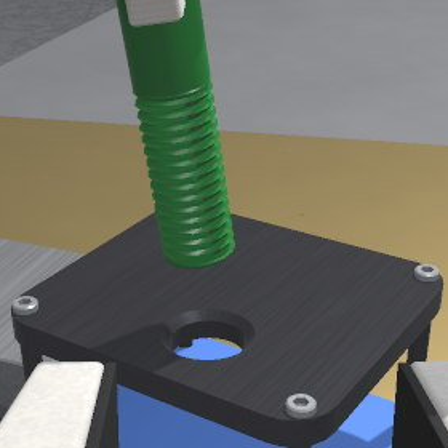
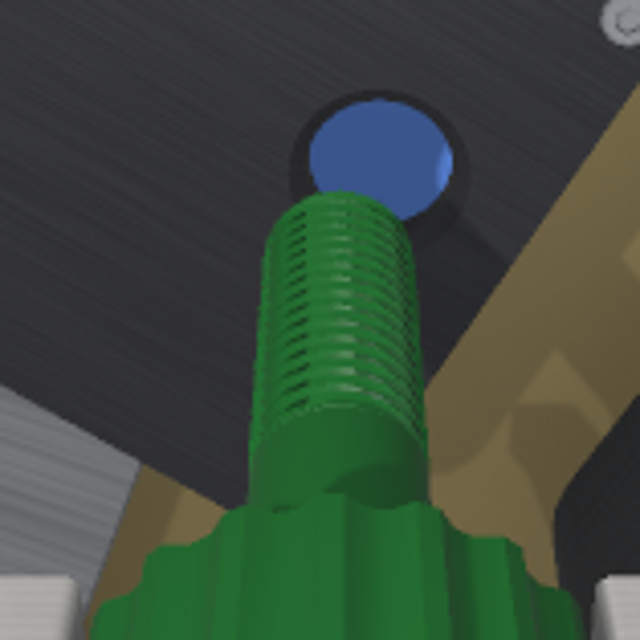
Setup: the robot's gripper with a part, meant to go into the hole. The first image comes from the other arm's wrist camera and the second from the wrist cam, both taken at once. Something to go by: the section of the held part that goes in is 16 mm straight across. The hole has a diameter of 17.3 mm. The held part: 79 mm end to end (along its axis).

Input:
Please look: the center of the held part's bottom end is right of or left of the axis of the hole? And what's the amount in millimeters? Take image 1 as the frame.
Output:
1.4 mm left

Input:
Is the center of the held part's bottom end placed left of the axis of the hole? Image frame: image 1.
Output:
yes

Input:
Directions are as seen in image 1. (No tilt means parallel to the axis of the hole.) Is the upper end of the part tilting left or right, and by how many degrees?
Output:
Left, 7 degrees

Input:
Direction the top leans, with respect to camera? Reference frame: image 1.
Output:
Toward the camera.

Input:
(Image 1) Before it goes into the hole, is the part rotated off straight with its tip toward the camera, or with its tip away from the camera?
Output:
It's rotated with its tip away from the camera.

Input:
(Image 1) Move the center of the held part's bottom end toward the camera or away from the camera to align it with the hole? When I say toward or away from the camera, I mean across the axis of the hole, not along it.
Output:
toward
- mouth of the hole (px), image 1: (207, 333)
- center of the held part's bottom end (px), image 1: (199, 251)
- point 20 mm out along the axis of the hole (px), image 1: (206, 254)
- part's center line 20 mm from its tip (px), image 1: (185, 168)
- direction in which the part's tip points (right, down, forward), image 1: [0.15, 0.82, 0.55]
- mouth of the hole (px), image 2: (379, 176)
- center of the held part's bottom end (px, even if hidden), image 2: (339, 252)
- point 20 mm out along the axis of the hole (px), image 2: (374, 244)
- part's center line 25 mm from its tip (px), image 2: (339, 389)
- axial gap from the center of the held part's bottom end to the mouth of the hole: 18.7 mm
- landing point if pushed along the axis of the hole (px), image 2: (346, 188)
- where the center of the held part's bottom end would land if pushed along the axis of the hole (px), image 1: (201, 324)

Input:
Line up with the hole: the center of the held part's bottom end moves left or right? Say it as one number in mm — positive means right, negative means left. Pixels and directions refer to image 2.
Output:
3.6

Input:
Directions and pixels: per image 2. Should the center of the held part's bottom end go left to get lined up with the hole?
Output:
no
